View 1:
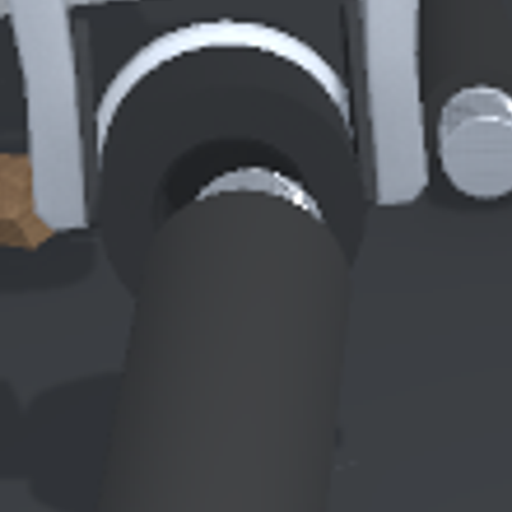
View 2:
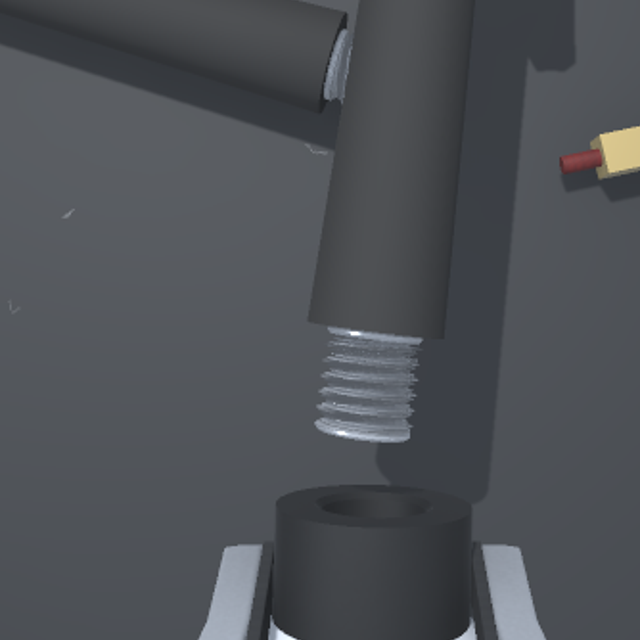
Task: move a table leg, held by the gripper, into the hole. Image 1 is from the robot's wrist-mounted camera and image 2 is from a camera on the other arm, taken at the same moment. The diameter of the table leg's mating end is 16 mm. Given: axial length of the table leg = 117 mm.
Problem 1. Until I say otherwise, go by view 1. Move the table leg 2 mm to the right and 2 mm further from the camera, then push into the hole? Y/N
No. That move goes the wrong way. Tilt the table leg's rear end 6 degrees to the right, pivoting on its tip. Shift the table leg 2 mm to the left and 2 mm further from the camera. Then slide it straight in.
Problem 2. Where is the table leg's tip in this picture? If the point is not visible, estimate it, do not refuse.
(254, 232)
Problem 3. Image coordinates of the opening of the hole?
(232, 213)
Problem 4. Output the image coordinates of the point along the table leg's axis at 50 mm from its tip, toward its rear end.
(224, 427)
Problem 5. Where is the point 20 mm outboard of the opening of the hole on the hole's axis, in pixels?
(239, 276)
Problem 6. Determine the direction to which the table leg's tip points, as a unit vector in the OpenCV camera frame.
[0.10, -0.25, 0.96]
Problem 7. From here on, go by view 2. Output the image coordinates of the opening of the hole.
(374, 504)
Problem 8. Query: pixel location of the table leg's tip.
(362, 433)
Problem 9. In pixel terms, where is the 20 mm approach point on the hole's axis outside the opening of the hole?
(377, 380)
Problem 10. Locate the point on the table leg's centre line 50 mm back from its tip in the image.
(401, 128)
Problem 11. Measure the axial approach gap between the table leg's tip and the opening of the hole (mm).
12 mm
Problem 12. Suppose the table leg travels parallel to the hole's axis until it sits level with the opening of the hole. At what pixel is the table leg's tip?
(360, 506)
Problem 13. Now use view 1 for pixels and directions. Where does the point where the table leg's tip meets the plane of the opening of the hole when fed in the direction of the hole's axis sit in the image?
(249, 197)
